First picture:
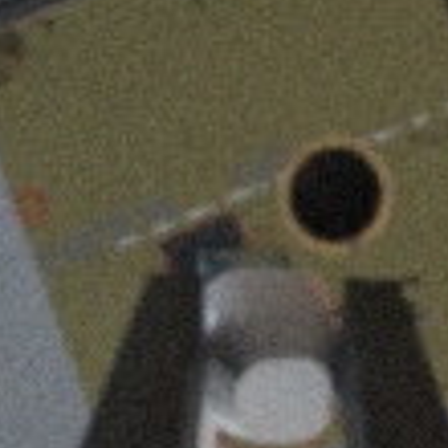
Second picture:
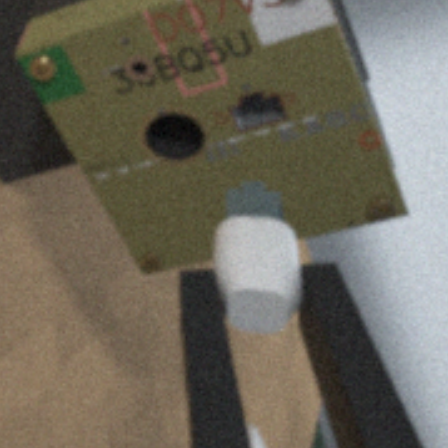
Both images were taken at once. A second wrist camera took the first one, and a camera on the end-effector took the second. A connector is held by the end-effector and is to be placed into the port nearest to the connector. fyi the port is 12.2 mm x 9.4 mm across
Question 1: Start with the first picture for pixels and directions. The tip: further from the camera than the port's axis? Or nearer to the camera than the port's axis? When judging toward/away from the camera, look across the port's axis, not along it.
nearer
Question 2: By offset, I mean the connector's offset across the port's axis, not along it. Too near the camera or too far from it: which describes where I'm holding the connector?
Too near the camera.
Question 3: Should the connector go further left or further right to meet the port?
left
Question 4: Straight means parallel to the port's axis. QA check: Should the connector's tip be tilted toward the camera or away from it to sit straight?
The tip should be tilted 8° away from the camera.
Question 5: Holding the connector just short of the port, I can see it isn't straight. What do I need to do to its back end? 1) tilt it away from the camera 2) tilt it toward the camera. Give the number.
2
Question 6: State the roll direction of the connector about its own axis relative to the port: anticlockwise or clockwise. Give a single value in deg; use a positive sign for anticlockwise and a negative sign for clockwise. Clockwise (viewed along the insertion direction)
-21
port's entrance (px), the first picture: (205, 249)
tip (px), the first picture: (241, 271)
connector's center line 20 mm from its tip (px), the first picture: (264, 343)
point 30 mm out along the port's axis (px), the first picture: (224, 313)
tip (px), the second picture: (252, 202)
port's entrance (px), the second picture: (258, 113)
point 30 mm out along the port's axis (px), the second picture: (266, 196)
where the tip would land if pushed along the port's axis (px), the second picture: (247, 127)
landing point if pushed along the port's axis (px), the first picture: (221, 220)
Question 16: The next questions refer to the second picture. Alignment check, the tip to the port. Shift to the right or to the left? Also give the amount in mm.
3.0 mm right
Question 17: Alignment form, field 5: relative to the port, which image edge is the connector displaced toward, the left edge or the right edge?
Left edge
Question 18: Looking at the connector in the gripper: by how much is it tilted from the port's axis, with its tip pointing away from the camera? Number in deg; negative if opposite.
+8
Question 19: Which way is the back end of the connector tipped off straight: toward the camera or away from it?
The back end is tipped toward the camera.
